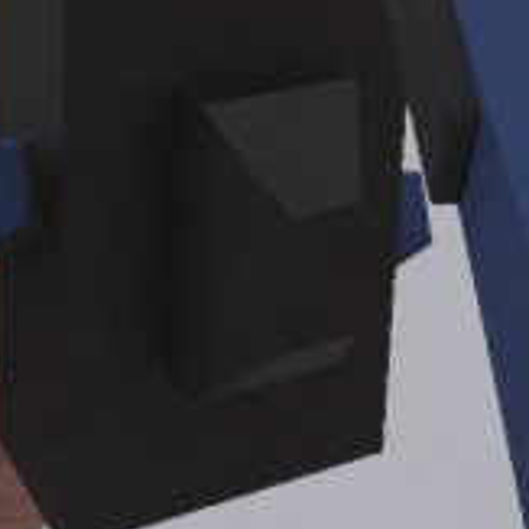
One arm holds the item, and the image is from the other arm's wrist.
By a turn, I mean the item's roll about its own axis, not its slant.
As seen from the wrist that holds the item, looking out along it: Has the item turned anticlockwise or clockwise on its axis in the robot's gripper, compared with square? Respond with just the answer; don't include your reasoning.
clockwise
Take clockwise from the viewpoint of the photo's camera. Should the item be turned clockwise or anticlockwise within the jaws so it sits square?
clockwise
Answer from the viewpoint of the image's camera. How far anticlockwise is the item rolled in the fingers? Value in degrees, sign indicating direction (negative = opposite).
+14
